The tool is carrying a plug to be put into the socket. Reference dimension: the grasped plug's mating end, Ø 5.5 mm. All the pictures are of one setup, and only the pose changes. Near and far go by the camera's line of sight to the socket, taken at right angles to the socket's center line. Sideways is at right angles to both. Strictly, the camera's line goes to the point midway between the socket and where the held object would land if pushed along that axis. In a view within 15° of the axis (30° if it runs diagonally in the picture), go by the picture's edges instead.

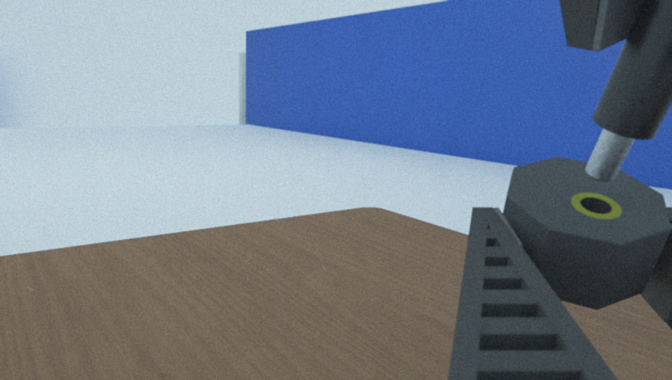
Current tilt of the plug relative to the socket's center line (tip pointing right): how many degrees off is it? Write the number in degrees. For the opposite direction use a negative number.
-6

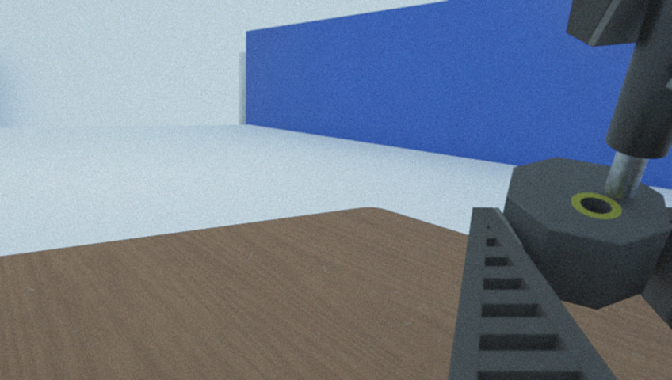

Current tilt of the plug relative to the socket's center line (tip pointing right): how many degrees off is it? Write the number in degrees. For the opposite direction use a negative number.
0

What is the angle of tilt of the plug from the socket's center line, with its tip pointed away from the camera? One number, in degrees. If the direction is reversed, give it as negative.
0

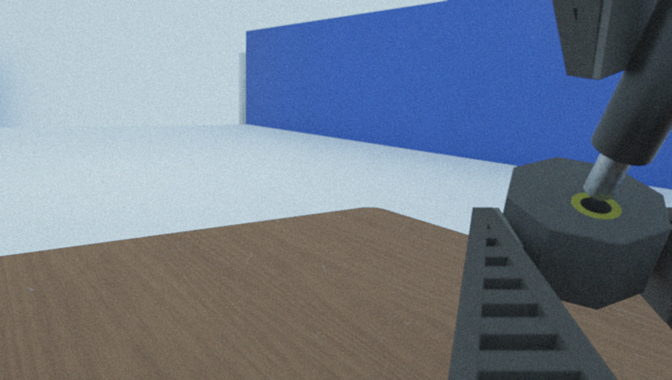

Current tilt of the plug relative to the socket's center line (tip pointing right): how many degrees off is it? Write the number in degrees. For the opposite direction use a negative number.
-8

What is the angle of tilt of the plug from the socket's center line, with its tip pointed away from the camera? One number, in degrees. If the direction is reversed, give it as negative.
4

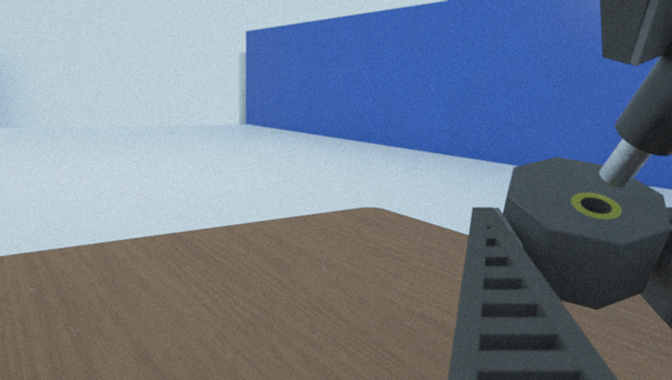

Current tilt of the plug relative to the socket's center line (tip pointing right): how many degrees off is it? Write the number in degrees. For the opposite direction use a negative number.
-14

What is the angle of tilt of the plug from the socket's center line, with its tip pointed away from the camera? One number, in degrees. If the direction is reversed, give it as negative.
5

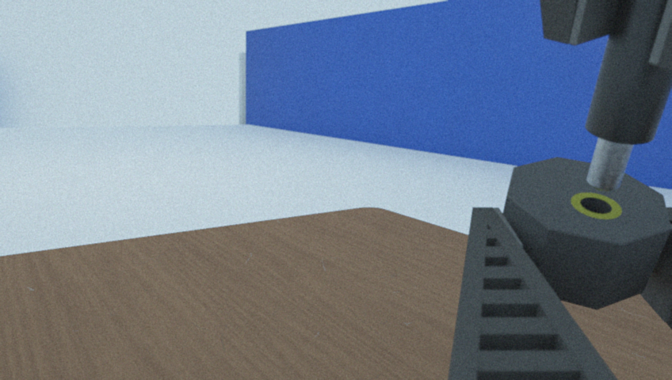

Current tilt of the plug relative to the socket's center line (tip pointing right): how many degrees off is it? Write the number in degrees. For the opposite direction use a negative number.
1

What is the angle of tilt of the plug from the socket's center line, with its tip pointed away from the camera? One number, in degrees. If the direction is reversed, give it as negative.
0

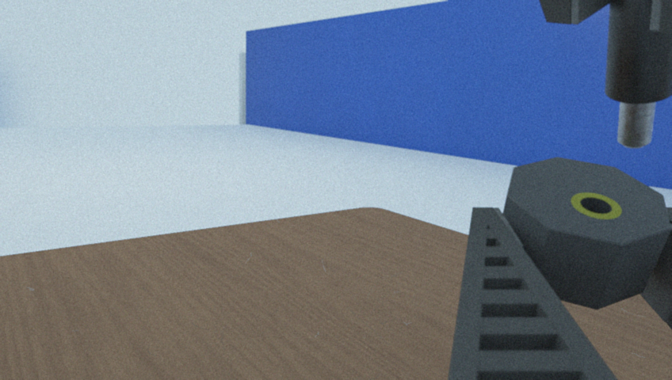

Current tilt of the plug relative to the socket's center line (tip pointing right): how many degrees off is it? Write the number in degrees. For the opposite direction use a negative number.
11

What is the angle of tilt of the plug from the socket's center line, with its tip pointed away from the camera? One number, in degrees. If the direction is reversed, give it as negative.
9

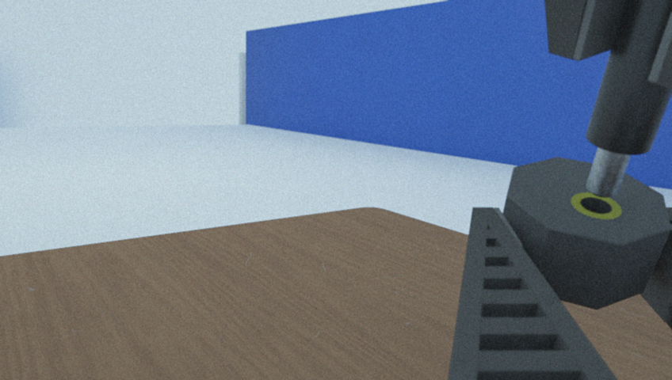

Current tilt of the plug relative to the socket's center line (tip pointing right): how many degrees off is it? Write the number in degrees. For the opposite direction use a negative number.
0

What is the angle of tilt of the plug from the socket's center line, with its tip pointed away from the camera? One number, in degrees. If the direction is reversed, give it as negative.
0

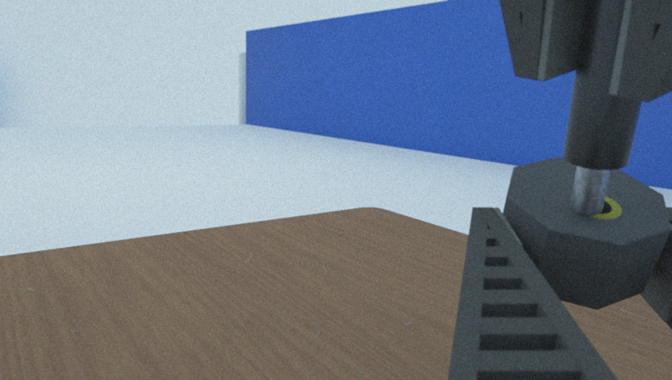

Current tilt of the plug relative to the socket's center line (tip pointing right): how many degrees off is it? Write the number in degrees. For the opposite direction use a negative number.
6

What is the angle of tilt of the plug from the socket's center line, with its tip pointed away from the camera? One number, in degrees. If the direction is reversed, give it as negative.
-3
